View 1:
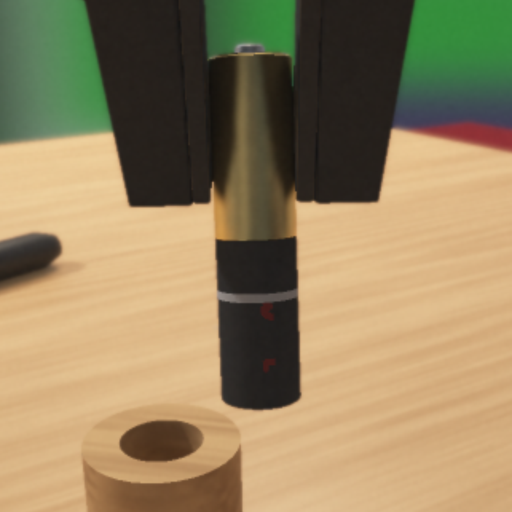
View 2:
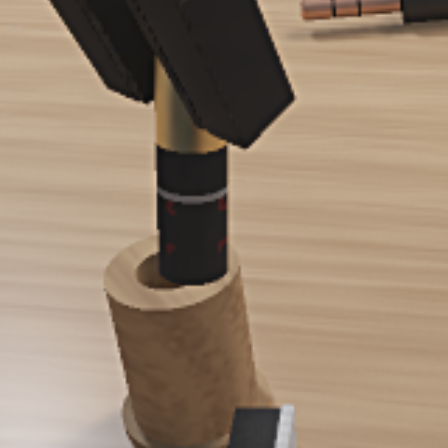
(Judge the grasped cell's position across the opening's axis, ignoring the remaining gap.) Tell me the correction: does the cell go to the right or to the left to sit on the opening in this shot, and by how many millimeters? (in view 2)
To the left, 3.3 millimeters
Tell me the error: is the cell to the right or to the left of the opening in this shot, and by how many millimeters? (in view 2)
To the right, 3.3 millimeters
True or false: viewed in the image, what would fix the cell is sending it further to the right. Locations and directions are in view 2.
False
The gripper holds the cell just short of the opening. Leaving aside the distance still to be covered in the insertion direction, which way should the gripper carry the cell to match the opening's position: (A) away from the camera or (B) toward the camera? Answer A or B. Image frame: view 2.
A
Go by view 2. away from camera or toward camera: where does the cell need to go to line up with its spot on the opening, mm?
away from camera, 14.9 mm
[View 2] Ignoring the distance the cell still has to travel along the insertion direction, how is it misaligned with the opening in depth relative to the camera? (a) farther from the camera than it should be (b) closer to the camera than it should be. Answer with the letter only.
b
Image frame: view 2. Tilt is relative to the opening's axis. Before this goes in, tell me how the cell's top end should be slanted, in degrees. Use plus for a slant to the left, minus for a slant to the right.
+8°
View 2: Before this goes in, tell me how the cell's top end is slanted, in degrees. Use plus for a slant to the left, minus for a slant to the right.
-8°
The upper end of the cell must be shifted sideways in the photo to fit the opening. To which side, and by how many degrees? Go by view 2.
Left, 8°
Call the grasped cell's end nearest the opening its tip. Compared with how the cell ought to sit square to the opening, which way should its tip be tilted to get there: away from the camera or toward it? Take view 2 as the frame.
Away from the camera
